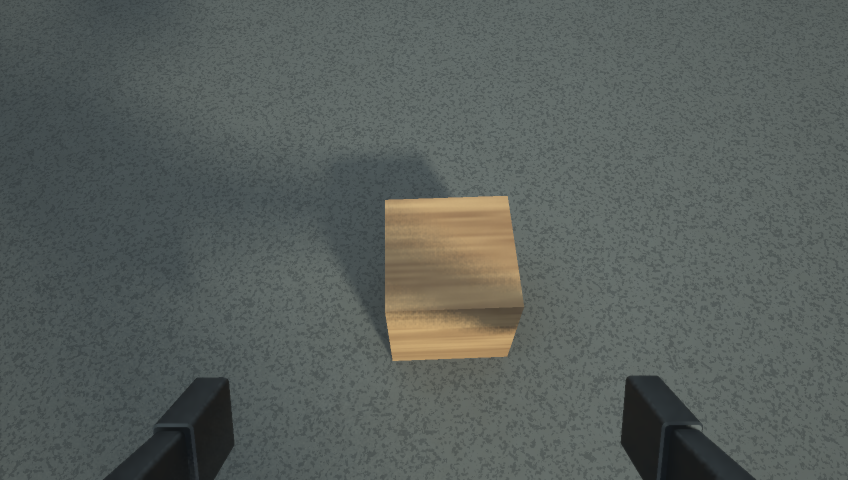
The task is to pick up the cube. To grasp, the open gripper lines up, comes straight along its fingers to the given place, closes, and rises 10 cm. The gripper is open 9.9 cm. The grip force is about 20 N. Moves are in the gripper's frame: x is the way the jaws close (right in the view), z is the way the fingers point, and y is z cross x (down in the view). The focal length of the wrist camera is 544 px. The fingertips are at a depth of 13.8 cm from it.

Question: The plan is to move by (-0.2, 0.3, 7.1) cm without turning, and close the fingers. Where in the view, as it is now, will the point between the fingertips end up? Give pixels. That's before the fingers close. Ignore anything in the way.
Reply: (421, 321)

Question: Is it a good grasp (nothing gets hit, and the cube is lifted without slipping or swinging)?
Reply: Yes
